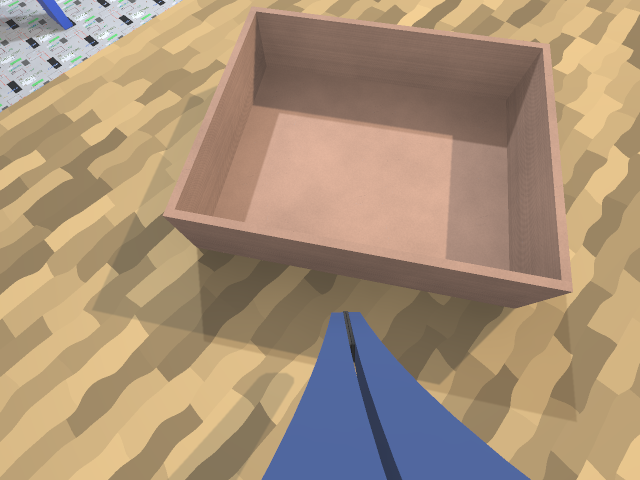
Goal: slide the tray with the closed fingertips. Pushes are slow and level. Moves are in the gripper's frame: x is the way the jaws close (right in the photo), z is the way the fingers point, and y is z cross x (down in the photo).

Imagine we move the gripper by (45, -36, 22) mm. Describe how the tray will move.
It slides, and turns counterclockwise by about 15° (seen from above).

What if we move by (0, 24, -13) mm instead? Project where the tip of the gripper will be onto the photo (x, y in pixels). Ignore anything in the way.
(348, 390)

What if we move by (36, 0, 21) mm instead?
(415, 299)

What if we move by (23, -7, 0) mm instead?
(399, 302)

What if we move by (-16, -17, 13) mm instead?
(307, 272)

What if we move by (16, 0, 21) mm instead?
(374, 299)

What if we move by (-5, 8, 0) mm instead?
(333, 335)
